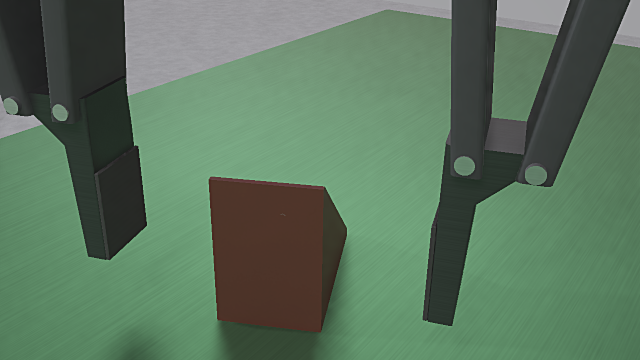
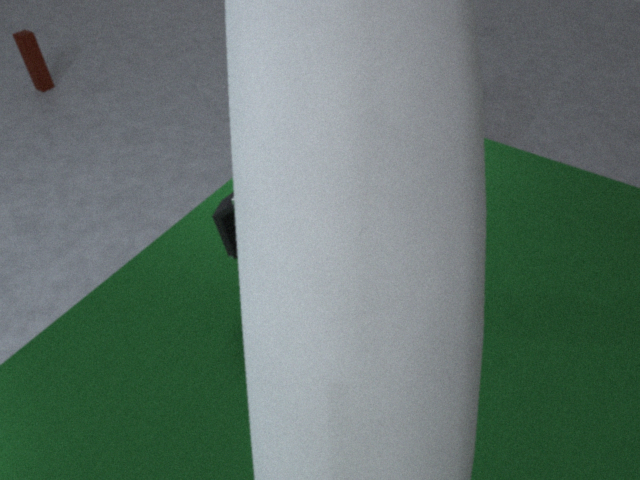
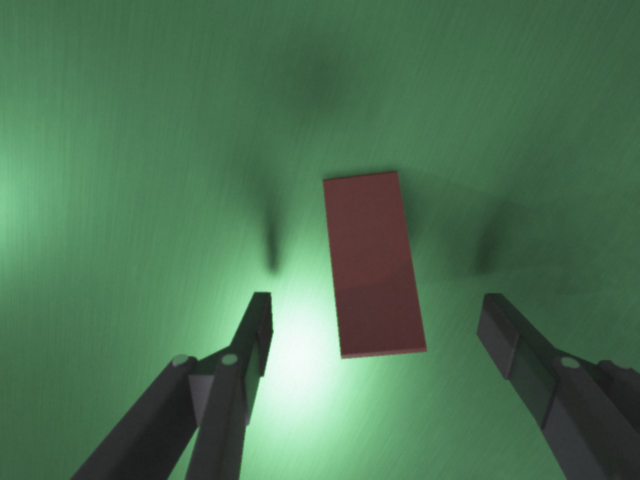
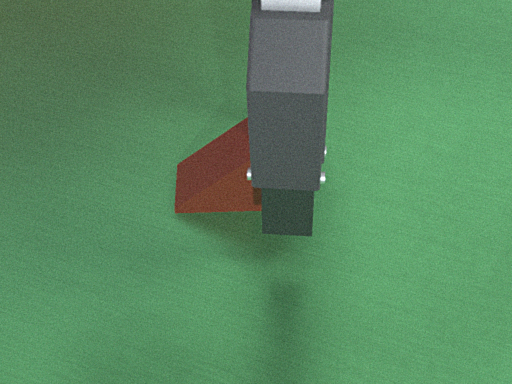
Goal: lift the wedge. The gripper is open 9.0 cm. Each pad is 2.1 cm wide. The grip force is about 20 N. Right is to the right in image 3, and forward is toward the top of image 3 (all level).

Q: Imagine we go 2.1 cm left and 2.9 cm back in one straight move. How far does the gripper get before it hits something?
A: All the way
